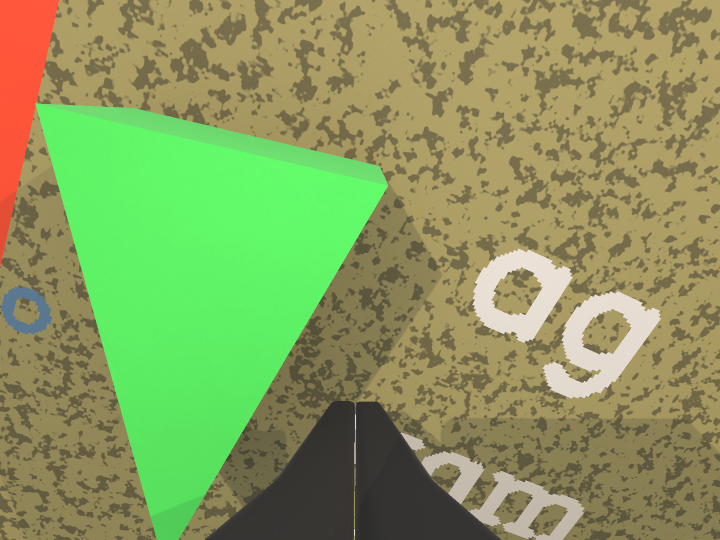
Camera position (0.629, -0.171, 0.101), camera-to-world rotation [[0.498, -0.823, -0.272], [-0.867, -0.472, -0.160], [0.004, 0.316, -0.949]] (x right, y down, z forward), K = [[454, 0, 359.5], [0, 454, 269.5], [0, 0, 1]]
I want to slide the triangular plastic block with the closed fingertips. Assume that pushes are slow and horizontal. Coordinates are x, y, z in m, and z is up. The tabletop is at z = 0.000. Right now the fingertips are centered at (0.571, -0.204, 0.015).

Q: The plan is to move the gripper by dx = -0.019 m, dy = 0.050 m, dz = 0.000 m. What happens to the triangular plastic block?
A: It slides, and turns clockwise by about 45° (seen from above).
